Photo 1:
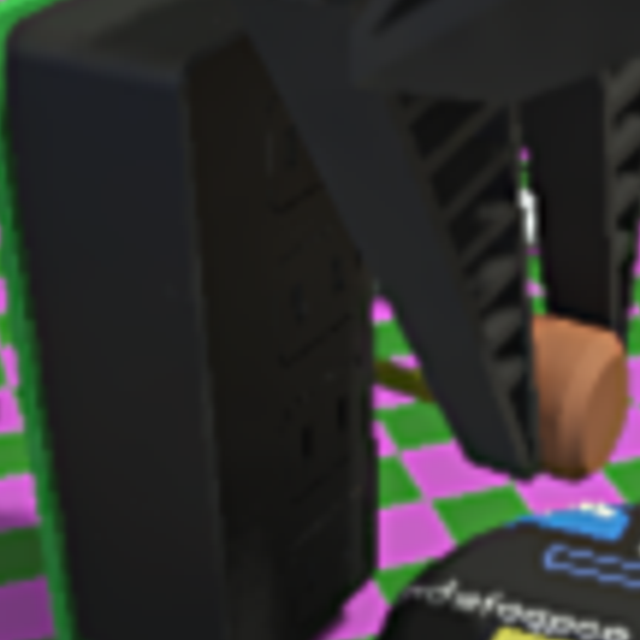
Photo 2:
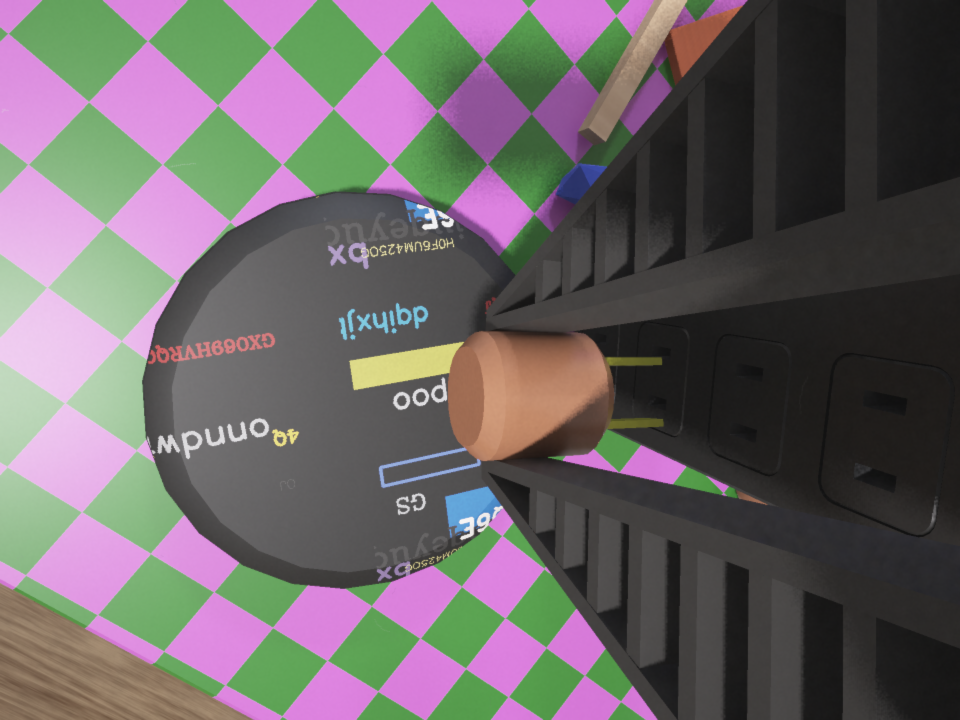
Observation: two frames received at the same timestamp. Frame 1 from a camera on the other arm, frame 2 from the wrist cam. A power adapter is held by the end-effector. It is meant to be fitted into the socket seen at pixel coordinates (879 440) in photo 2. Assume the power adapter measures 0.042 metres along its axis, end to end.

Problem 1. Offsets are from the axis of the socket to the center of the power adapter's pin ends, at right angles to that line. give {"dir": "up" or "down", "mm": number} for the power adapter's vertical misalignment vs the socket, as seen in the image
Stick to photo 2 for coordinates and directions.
{"dir": "up", "mm": 10.6}
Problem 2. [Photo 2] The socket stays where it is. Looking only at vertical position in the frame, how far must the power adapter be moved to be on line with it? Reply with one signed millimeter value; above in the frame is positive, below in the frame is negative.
-10.6 mm
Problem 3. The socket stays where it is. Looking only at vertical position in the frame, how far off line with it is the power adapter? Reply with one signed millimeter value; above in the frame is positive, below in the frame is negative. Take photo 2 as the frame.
+10.6 mm
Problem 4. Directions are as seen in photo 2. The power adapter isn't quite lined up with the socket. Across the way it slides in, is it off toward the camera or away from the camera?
away
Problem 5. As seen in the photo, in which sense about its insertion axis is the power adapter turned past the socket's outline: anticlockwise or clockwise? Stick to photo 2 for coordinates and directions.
anticlockwise
